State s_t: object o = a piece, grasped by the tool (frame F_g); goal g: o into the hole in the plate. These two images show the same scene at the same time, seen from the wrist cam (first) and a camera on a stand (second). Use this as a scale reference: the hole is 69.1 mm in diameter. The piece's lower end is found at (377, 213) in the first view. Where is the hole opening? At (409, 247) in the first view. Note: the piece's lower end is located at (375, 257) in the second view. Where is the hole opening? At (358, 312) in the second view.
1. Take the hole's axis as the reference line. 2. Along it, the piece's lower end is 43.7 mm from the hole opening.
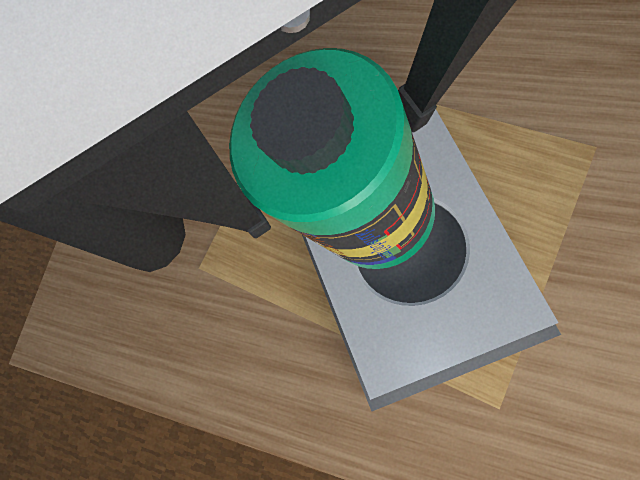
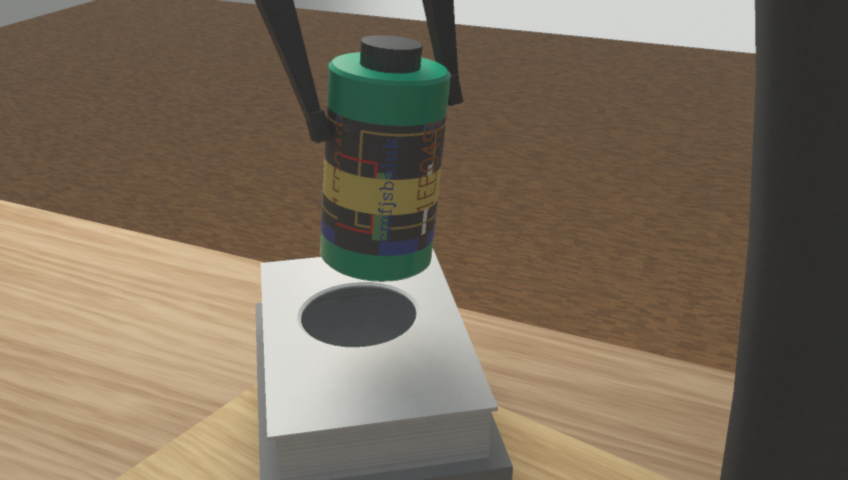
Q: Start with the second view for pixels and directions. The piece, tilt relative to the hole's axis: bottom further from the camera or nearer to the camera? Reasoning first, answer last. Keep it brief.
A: If it were straight, the piece would be seen about 62° from end-on
It's seen about 64° from end-on
Its top leans 64 - 62 = 2° further from the camera, so its bottom points nearer to the camera
Final answer: nearer

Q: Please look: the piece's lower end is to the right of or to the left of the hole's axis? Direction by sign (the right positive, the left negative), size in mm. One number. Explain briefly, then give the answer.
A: Bottom at (375, 257), hole at (358, 312)
Gap along the axis ≈ 43.7 mm
Pushed straight in, it lands at (378, 323)
Its miss has a component of 19.6 px to the right
Scale that way ≈ 1.7 px/mm
Offset = 19.6 / 1.7 = 11.5 mm
Final answer: 11.5

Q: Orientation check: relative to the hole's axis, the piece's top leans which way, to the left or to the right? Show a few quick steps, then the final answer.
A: Bottom at (375, 257)
50 mm back along its center line: (382, 174)
If it were straight, that would be at (371, 175)
The difference has a component of 10.3 px to the right
At about 1.86 px/mm, that's 10.3 / 1.86 = 5.5 mm
Its top leans asin(5.5 / 50) = 6° that way, so its bottom points to the left
Final answer: right

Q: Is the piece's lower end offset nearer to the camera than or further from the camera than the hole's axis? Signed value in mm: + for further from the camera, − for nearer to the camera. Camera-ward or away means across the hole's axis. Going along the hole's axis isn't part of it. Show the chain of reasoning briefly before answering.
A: The second view: bottom at (375, 257), hole at (358, 312)
The first view: bottom at (377, 213), hole at (409, 247)
Let g be the gap along the axis, d the offset away from the second view's camera, and s the offset to the right in the second view
s ≈ 11.5 mm
In the second view it looks 30.3 mm out along the axis: 0.85 g + 0.53 d - 0.01 s = 30.3
In the first view it looks 22.0 mm out along the axis: 0.26 g - 0.95 d - 0.14 s = 22.0
Solving: g = 43.8 mm, d = -12.9 mm
Final answer: -12.9

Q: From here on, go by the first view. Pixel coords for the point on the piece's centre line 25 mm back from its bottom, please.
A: (367, 200)

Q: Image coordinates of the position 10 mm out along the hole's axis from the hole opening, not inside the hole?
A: (408, 243)

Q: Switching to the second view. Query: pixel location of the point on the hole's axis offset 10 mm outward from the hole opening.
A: (357, 298)

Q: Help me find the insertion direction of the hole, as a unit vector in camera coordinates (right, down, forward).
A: [0.02, 0.89, 0.46]

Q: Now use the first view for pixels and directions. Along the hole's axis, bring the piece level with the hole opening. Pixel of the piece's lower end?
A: (385, 235)
